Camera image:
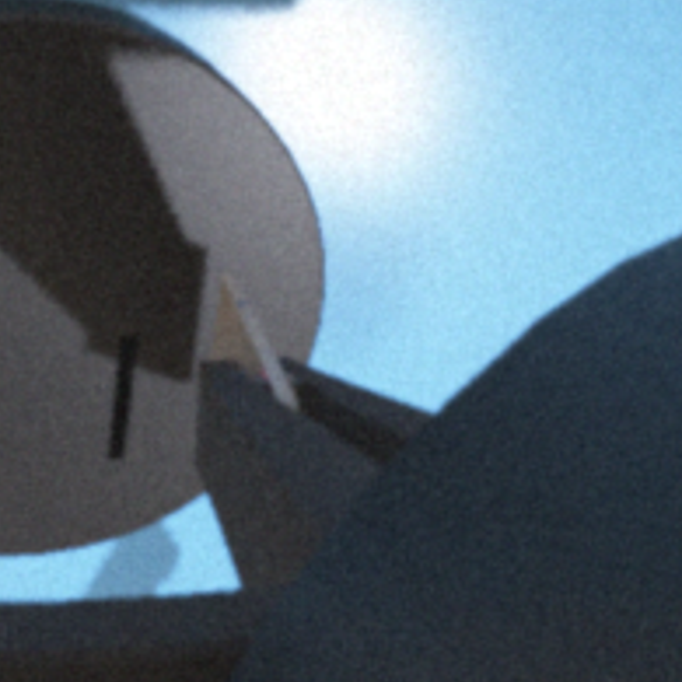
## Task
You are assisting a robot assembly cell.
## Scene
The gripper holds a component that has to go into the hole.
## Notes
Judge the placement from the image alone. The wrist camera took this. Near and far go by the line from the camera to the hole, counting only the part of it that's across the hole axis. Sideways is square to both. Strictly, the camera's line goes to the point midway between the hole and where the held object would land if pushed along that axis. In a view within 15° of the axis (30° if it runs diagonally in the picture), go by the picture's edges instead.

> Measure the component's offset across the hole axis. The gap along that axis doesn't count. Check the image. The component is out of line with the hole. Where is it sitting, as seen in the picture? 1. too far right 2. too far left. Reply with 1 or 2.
1

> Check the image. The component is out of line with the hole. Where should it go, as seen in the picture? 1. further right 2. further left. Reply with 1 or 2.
2

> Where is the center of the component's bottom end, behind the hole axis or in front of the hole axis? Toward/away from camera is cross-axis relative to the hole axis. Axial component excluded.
In front

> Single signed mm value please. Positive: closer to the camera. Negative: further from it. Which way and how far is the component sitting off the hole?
8

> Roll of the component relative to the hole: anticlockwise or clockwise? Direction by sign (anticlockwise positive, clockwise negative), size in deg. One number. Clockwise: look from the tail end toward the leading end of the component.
0

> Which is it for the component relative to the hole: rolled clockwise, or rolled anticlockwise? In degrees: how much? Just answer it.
0°

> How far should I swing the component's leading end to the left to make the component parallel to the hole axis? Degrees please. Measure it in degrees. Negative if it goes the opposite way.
2

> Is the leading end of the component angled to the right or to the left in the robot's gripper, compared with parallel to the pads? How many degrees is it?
Unclear from this view: somewhere between 37° left and 12° right. I'd look again from closer, or from another side.

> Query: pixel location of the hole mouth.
(122, 400)

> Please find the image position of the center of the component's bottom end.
(218, 345)

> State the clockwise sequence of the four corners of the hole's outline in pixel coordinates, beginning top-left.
(119, 335), (138, 334), (124, 459), (106, 460)

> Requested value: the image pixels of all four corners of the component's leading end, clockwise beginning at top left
(222, 275), (236, 275), (213, 408), (200, 408)

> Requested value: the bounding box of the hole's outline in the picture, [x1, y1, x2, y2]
[106, 334, 138, 460]

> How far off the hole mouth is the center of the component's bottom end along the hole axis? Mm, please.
6 mm

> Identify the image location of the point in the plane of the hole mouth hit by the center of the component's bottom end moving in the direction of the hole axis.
(209, 325)
